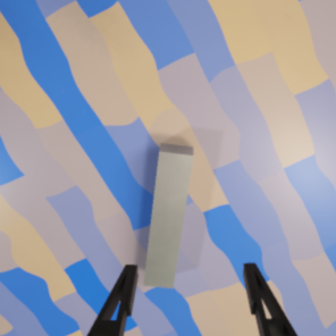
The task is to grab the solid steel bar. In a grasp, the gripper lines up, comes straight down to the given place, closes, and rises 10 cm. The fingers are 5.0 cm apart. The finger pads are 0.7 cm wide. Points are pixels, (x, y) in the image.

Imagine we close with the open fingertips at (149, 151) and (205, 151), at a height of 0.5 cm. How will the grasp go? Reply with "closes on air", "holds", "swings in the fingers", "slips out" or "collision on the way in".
swings in the fingers
